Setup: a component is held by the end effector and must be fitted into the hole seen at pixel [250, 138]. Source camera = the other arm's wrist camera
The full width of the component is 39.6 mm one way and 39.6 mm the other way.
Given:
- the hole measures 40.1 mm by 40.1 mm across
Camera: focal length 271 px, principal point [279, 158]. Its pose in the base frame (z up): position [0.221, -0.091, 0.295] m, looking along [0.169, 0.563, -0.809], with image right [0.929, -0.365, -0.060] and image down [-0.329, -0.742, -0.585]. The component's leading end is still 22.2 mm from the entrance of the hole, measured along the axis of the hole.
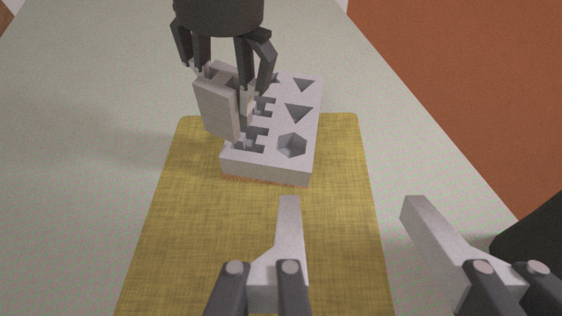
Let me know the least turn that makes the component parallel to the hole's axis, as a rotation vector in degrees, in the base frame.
[-3, 0, 0]

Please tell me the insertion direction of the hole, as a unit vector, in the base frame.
[-0.08, 0.05, -1.00]

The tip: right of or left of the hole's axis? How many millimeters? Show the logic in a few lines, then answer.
Tip at [229, 125], hole at [250, 138]
Gap along the axis ≈ 22.2 mm
Pushed straight in, it lands at [231, 137]
Its miss has a component of 18.5 px left
Scale that way ≈ 0.82 px/mm
Offset = 18.5 / 0.82 = 22.6 mm
=> Left, 22.6 mm

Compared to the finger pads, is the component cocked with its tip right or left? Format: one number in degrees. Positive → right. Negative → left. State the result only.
0

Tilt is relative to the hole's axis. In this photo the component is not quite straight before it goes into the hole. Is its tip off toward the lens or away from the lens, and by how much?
Away from the lens, 2°

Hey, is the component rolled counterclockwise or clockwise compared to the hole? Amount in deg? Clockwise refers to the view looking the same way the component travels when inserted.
Clockwise, 17°

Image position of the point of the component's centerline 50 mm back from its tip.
[224, 93]

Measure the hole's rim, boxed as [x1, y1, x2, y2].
[231, 123, 268, 153]

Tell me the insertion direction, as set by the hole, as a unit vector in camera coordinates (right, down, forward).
[-0.04, 0.57, 0.82]

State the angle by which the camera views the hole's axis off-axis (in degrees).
39°
